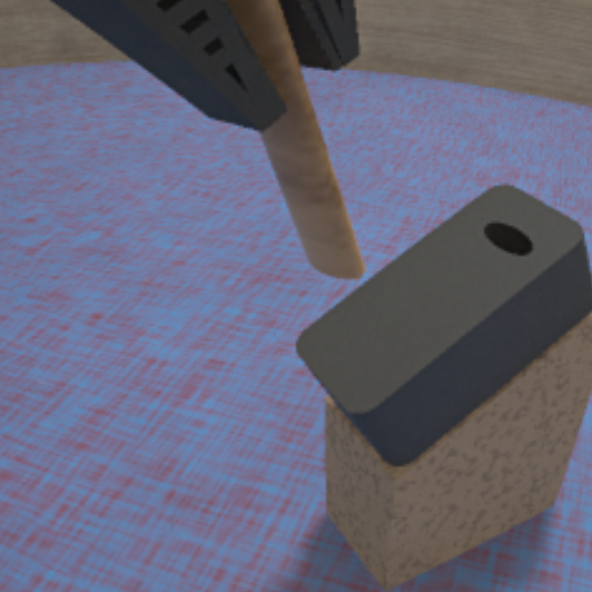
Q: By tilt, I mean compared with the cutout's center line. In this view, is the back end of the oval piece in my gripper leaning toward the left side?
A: No

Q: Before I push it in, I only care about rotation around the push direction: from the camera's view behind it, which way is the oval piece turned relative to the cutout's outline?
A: Counterclockwise

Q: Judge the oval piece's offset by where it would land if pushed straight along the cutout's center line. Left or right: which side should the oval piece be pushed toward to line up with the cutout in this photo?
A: right

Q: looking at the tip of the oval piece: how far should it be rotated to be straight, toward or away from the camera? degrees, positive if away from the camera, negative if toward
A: +7.4°

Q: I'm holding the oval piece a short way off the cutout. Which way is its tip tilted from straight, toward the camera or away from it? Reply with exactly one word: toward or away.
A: toward

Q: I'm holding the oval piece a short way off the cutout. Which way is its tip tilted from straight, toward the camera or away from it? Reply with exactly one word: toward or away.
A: toward

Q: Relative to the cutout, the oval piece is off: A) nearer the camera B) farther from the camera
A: A

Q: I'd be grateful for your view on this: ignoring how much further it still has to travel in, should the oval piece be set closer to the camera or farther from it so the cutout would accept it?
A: farther

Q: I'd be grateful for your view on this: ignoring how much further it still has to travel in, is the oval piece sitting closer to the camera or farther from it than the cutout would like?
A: closer
